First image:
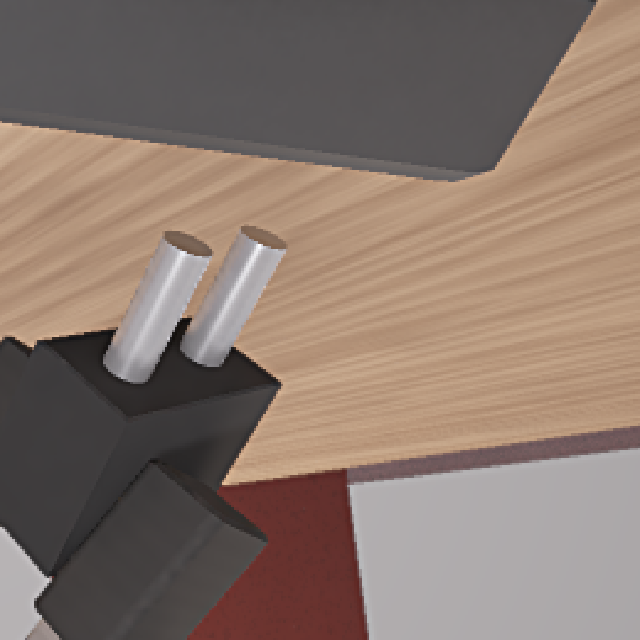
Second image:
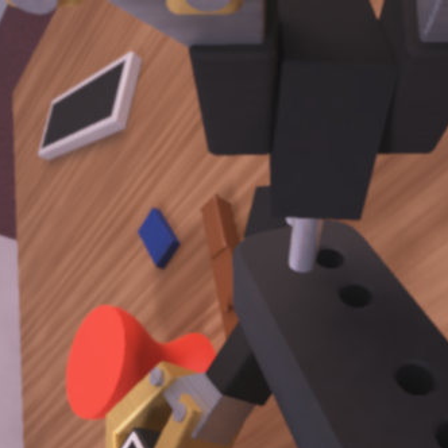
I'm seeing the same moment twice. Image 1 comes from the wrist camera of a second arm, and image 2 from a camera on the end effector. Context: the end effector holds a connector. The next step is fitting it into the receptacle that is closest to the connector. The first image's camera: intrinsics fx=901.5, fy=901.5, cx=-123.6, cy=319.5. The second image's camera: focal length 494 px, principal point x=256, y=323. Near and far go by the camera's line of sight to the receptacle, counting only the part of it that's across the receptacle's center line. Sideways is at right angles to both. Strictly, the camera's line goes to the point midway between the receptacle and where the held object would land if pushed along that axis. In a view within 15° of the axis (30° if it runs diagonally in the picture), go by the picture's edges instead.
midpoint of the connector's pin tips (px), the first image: x=227, y=240
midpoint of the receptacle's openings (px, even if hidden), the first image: x=218, y=90
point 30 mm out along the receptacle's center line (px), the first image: x=113, y=340
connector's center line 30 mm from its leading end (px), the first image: x=106, y=473
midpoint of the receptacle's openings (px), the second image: x=342, y=274
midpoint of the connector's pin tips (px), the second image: x=300, y=240
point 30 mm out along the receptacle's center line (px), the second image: x=370, y=132
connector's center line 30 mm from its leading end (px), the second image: x=324, y=69
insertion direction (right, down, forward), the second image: [-0.02, 0.68, 0.73]
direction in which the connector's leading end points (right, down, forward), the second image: [-0.04, 0.65, 0.76]
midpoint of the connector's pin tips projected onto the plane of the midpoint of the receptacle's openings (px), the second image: x=295, y=284
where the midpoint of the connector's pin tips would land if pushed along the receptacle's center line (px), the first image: x=278, y=131

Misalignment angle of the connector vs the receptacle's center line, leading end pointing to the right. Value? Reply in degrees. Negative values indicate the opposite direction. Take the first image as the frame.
2.2

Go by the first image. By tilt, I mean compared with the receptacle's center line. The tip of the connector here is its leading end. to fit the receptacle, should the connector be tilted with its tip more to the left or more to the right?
left

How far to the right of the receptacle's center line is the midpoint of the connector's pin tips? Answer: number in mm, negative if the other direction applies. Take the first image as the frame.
6.4

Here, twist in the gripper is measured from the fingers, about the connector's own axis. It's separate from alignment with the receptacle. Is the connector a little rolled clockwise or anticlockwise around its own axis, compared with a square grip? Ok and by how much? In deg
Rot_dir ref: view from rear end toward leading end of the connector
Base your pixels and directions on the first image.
clockwise, 0.2°

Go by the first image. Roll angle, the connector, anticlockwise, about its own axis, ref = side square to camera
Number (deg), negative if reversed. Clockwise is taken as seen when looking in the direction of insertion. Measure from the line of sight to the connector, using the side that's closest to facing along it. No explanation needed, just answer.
29.2

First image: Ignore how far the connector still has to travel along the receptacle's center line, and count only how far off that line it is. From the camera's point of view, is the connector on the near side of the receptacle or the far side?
The near side.

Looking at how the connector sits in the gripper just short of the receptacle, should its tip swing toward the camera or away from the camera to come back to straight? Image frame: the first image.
Its tip should swing 1.5° toward the camera.

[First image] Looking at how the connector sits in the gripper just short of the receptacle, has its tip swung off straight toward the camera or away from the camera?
Its tip has swung 1.5° away from the camera.

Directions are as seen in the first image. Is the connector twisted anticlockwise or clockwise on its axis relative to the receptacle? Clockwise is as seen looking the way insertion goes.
clockwise

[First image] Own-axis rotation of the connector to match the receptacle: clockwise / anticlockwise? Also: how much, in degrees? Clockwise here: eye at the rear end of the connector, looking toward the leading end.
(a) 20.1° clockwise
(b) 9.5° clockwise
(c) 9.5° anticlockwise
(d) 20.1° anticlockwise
d

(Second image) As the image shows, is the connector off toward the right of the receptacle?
No

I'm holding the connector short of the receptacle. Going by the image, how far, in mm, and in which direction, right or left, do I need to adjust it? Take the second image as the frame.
9.0 mm, right

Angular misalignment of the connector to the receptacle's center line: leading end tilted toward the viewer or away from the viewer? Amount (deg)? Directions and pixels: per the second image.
away, 2.2°

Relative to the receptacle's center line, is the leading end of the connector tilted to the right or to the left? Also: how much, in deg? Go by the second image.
left, 1.5°

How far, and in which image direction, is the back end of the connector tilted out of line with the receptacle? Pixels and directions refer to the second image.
1.5° to the right
